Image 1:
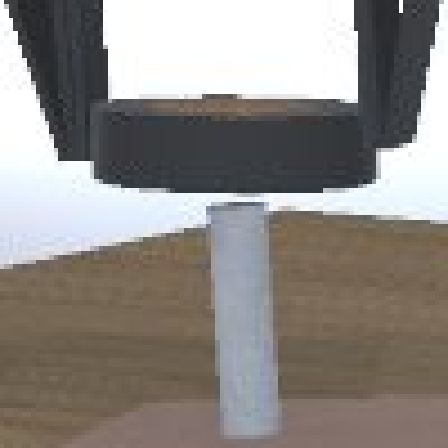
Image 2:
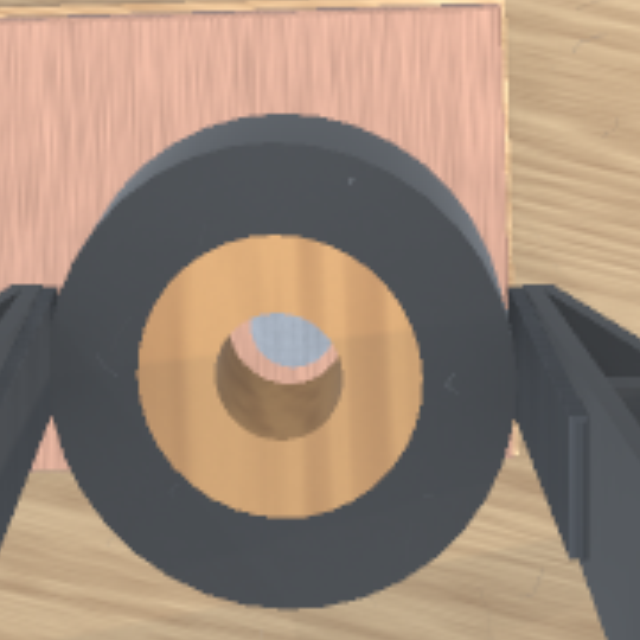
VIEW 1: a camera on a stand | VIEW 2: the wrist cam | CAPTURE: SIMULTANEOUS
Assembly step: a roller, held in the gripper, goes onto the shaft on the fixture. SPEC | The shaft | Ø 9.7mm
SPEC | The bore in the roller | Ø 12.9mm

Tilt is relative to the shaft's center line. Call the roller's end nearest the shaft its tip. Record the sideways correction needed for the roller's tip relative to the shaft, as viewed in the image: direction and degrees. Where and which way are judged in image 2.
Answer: Left, 4°
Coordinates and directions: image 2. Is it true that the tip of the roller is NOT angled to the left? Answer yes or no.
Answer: yes
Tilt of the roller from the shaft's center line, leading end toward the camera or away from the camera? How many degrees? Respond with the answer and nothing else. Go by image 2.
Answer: 1° toward
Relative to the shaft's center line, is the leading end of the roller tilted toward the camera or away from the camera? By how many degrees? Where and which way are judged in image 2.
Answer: 1° toward
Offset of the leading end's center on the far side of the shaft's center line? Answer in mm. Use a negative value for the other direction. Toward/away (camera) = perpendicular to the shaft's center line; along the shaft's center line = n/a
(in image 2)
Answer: -2
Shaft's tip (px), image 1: (236, 204)
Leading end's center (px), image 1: (235, 179)
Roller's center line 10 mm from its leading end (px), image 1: (235, 118)
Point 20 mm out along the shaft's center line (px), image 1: (227, 82)
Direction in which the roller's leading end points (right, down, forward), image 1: [-0.01, 0.98, 0.21]
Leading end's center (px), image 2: (287, 325)
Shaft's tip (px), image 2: (293, 324)
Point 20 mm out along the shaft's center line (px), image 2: (295, 407)
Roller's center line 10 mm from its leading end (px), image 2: (280, 367)
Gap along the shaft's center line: 4 mm
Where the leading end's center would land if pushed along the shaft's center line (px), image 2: (287, 310)
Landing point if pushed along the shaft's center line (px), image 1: (237, 205)
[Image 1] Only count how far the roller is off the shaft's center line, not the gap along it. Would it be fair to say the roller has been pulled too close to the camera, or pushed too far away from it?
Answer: pulled
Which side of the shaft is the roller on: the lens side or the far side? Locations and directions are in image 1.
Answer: the lens side
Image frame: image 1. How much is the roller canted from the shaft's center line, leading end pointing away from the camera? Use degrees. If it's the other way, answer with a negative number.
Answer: 0
